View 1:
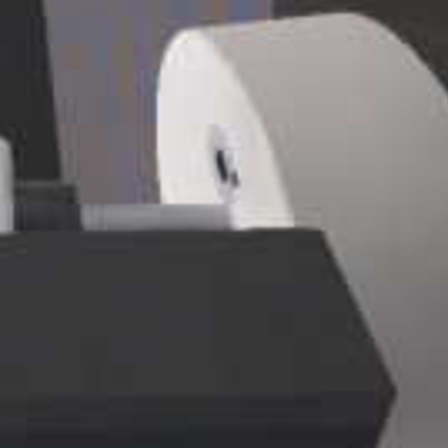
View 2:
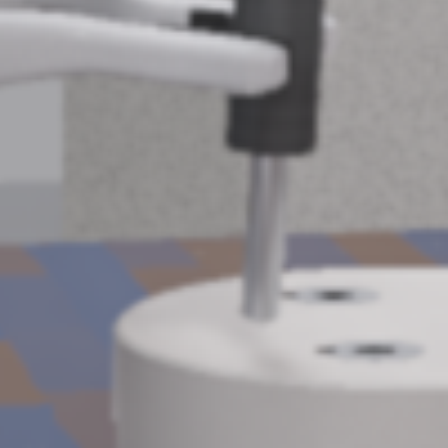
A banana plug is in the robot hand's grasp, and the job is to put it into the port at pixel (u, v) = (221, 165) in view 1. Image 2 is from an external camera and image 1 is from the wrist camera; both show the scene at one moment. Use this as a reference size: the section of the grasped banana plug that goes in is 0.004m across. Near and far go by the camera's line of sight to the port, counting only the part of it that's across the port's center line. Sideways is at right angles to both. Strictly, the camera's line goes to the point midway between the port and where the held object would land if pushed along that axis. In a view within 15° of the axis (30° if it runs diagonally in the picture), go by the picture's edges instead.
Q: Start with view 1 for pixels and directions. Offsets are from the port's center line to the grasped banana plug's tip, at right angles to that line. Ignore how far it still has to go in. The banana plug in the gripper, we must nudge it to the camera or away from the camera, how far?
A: Away from the camera, 9.6 mm.
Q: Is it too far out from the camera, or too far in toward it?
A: Too far in toward the camera, 9.6 mm.
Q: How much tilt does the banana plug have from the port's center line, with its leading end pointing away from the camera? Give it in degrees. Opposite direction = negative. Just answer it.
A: -0.6
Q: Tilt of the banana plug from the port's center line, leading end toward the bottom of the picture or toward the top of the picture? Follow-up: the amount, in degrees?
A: down, 5.6 degrees
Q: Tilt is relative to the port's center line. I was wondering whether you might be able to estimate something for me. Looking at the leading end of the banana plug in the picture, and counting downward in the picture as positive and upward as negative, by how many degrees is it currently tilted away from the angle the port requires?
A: +5.6°
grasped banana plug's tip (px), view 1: (231, 222)
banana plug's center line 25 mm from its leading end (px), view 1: (14, 225)
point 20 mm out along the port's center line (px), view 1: (69, 183)
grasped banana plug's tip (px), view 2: (259, 320)
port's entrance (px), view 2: (374, 350)
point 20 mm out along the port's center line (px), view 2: (375, 154)
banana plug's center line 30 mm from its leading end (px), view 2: (277, 28)
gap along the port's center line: 3.0 mm
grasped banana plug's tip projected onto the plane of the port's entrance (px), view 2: (259, 349)
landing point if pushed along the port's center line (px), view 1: (257, 218)
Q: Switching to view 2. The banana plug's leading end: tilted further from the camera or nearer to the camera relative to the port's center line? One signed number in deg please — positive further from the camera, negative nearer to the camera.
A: 4.5
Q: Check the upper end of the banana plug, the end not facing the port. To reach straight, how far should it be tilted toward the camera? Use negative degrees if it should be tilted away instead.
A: -4.5°
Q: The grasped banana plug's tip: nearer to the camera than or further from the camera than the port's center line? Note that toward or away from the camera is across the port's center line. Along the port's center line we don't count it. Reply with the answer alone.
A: further
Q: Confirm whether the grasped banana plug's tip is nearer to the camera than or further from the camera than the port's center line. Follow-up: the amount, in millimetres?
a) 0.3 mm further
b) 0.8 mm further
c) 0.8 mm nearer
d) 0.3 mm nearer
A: b
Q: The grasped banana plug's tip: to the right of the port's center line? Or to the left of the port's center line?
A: left
